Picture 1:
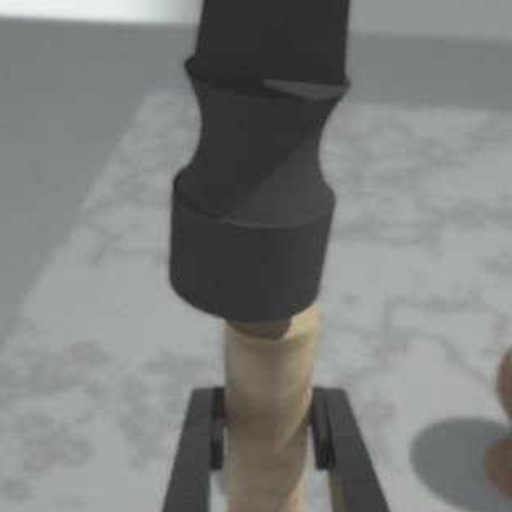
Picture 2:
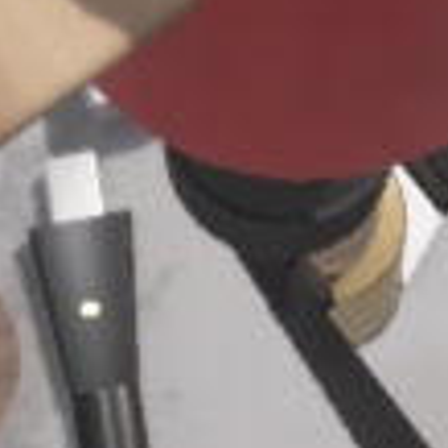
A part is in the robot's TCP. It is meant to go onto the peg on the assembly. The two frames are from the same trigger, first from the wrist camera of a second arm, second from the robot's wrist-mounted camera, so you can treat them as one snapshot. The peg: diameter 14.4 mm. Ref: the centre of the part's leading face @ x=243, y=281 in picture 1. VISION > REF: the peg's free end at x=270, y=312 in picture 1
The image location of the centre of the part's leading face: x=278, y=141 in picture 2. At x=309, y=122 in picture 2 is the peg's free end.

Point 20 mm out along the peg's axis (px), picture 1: x=274, y=187
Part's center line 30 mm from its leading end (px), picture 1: x=268, y=65
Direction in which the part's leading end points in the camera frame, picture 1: [-0.09, 0.77, 0.63]
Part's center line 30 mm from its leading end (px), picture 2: x=287, y=42
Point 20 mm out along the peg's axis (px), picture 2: x=302, y=73
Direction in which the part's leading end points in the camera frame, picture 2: [0.01, 0.45, 0.89]
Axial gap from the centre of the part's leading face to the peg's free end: 5.9 mm
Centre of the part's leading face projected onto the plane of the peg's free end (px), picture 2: x=281, y=153
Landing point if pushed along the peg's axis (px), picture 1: x=243, y=314
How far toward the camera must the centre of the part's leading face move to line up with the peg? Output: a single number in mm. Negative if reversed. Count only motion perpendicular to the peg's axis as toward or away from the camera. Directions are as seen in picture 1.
-0.8
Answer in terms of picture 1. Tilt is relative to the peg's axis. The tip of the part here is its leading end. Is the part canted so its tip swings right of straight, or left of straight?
Left
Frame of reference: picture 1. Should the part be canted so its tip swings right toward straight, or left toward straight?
Right
